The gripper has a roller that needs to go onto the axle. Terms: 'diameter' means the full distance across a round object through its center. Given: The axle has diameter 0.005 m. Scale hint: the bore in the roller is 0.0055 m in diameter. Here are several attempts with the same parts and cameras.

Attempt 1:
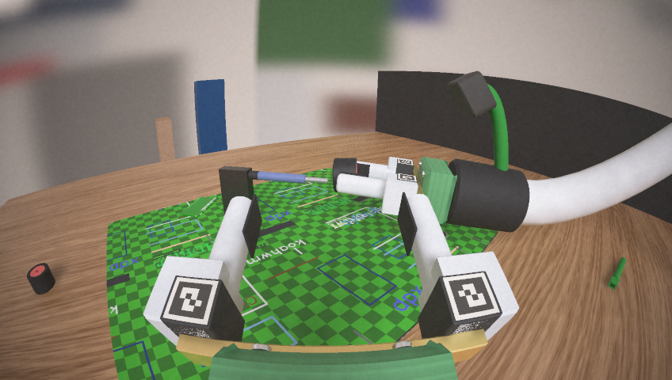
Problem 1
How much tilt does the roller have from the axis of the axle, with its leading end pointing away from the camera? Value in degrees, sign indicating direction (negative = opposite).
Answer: -2
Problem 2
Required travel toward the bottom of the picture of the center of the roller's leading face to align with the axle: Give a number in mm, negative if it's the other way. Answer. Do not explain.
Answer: 6.2
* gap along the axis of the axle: 7.6 mm

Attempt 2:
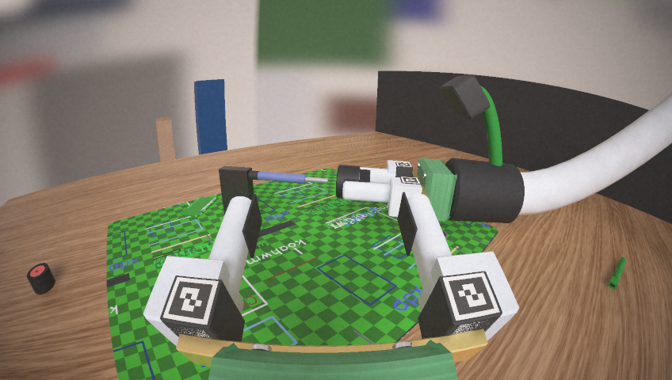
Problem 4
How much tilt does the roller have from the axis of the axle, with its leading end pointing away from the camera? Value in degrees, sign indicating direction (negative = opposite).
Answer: -2
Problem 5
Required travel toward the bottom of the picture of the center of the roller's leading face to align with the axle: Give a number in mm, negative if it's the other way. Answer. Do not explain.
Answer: 0.4
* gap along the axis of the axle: 10.1 mm

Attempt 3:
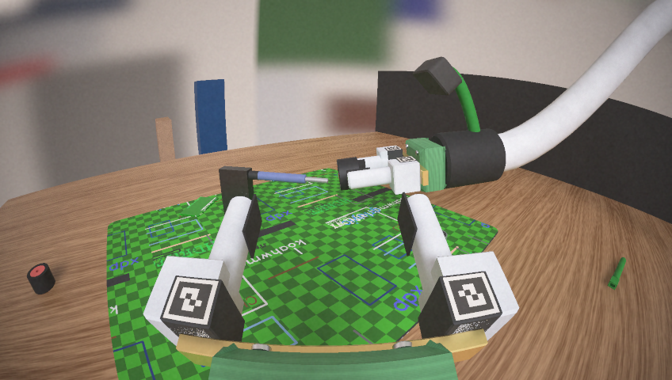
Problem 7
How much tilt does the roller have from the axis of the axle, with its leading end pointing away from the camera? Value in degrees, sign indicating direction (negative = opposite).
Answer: -9
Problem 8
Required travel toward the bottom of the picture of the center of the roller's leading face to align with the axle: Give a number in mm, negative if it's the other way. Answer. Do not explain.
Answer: 6.7
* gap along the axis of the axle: 7.7 mm

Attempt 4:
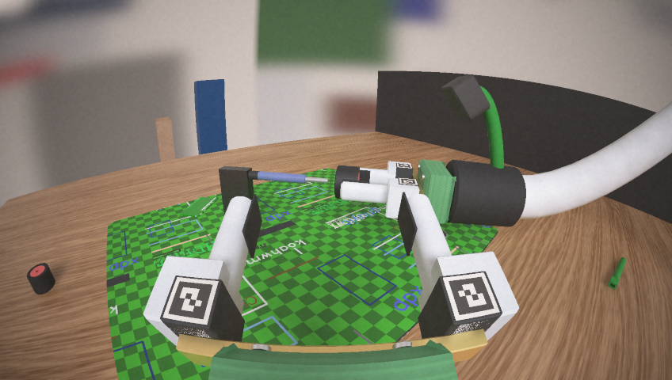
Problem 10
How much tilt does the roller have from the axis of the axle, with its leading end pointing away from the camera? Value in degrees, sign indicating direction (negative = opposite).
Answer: 0
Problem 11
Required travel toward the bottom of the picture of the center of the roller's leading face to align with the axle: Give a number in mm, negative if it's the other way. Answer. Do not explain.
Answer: 0.0
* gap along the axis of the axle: 9.2 mm

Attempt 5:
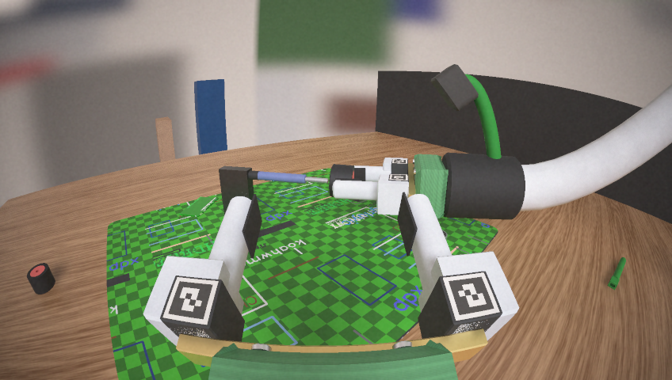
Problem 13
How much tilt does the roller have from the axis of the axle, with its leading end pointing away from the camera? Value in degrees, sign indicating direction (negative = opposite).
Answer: 0
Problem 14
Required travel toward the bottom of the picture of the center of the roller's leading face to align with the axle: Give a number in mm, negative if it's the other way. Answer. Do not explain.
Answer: 0.9
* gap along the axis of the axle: 3.6 mm

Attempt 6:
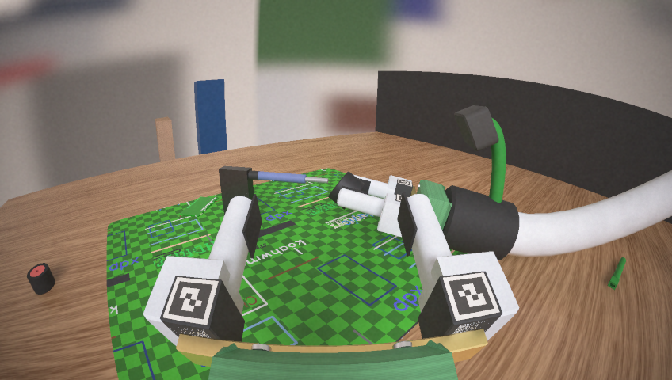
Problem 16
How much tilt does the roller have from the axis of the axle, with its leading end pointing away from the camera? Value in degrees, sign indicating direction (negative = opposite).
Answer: -6
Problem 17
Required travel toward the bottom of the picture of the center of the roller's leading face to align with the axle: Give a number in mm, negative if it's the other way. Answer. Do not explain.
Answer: -1.9
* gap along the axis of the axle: 9.7 mm

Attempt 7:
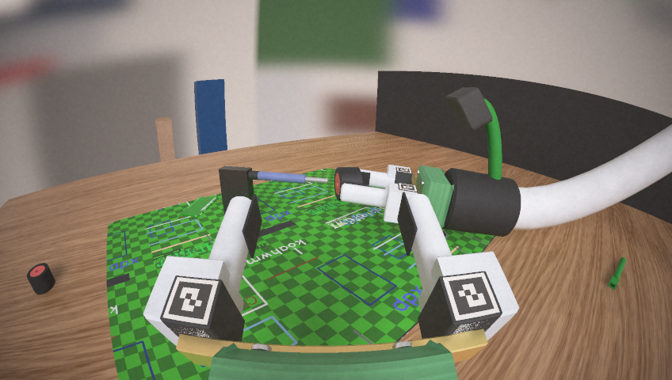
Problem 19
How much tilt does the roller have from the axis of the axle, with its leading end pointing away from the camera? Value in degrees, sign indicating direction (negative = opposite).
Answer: -21
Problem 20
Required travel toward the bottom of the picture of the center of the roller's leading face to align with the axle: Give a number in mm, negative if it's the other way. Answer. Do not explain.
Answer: -2.1
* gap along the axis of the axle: 9.5 mm
